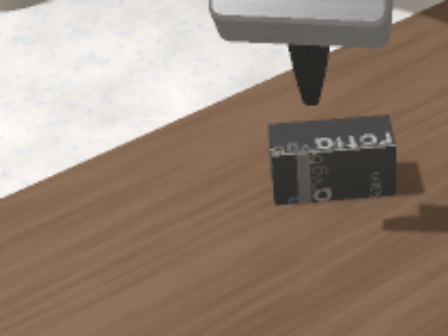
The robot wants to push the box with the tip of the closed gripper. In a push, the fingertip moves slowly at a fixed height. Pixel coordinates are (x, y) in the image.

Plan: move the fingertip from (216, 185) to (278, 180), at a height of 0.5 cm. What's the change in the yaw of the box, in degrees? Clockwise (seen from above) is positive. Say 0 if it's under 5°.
0
